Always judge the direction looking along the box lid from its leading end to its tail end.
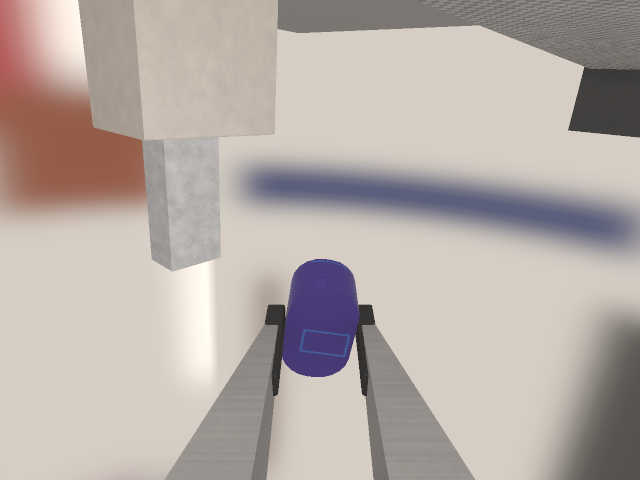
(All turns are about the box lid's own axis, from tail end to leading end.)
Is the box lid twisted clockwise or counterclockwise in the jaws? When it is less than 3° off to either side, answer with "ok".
Counterclockwise

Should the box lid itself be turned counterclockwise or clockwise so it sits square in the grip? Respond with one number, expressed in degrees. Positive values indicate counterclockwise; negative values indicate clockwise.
-9.5
